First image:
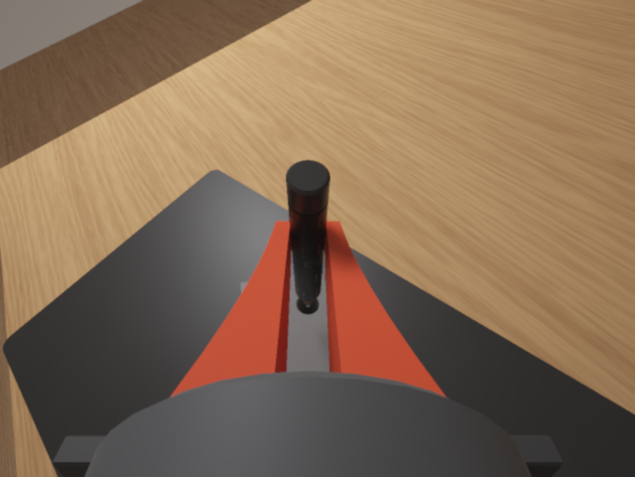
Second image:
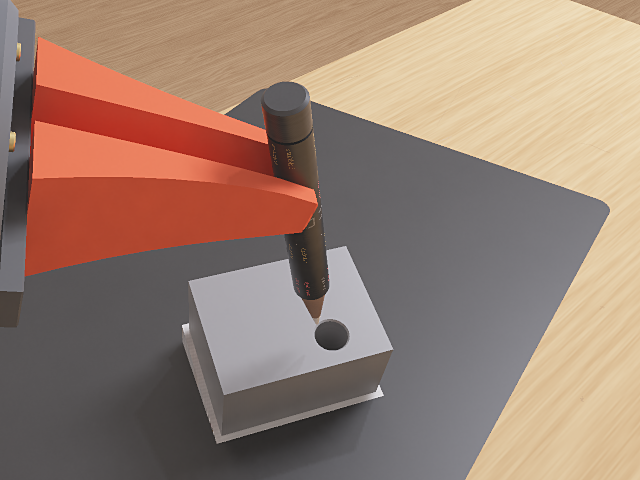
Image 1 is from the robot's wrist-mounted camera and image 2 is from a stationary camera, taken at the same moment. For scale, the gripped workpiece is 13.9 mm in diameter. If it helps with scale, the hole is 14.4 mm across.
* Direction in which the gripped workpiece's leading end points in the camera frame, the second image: [0.07, 0.59, 0.81]
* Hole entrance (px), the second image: (331, 334)
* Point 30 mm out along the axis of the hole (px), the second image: (341, 296)
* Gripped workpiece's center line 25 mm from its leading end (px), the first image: (308, 291)
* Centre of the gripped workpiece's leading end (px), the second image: (316, 323)
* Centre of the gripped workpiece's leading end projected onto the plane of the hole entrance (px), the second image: (313, 336)
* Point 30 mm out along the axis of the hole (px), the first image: (309, 278)
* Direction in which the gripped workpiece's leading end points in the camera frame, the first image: [0.00, 0.48, 0.88]
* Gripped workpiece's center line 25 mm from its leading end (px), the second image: (312, 290)
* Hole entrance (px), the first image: (308, 304)

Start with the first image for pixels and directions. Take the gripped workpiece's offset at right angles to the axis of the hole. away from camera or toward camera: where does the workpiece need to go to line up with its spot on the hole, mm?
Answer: away from camera, 7.6 mm

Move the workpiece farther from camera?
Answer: Yes
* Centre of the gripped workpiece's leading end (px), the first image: (308, 306)
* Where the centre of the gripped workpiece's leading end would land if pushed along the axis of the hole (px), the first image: (307, 314)

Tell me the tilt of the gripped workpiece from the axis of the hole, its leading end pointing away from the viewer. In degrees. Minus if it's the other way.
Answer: 11

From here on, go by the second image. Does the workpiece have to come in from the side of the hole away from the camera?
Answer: No

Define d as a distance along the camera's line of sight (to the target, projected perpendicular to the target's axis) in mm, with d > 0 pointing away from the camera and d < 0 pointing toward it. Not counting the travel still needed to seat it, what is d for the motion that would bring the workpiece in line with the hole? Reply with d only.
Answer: 2.7

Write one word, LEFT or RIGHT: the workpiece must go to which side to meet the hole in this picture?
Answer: RIGHT

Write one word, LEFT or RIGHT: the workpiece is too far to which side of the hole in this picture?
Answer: LEFT
